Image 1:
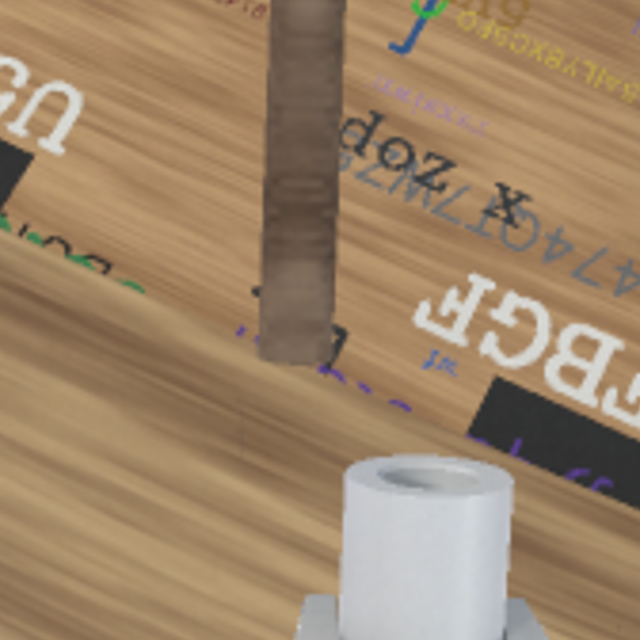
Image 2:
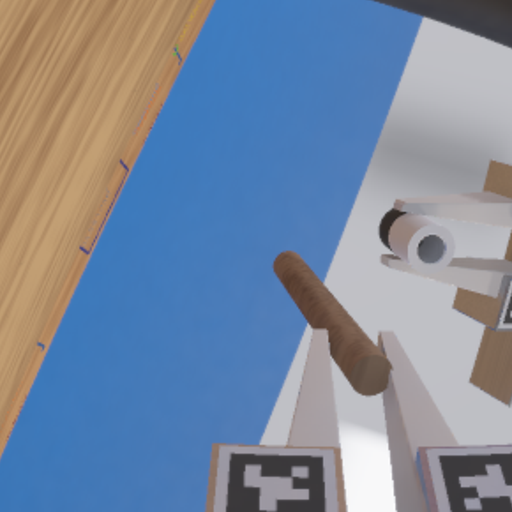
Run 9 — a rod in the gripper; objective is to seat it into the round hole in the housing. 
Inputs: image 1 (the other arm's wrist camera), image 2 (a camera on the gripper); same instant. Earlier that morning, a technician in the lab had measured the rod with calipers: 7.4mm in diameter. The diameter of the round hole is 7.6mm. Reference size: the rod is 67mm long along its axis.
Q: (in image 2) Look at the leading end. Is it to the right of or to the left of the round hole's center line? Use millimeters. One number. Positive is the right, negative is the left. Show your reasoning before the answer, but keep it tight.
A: Leading end at (288, 265), round hole at (431, 249)
Gap along the axis ≈ 2.3 mm
Pushed straight in, it lands at (286, 262)
Its miss has a component of 145.9 px to the left
Scale that way ≈ 3.85 px/mm
Offset = 145.9 / 3.85 = 37.9 mm
=> -37.9
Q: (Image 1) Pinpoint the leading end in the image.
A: (294, 357)
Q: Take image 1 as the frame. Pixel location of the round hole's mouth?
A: (429, 475)
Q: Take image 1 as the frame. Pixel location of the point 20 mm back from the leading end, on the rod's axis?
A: (302, 156)
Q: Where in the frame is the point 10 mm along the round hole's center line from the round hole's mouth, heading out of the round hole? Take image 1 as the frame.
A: (435, 350)
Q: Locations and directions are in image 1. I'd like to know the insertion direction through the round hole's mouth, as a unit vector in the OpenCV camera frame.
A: [-0.04, 1.00, 0.04]
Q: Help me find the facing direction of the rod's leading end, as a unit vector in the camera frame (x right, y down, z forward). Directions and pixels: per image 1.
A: [-0.04, 1.00, 0.04]
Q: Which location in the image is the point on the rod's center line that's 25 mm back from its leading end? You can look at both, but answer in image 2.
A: (312, 297)
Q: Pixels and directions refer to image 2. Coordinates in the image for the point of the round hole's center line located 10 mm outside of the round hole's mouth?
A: (446, 259)
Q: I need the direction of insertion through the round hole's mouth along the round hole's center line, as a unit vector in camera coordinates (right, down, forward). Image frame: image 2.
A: [-0.22, -0.09, 0.97]
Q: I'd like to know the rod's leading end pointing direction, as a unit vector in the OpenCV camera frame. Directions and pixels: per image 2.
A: [-0.22, -0.09, 0.97]
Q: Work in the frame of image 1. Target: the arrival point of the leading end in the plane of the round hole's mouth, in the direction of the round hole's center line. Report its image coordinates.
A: (294, 380)
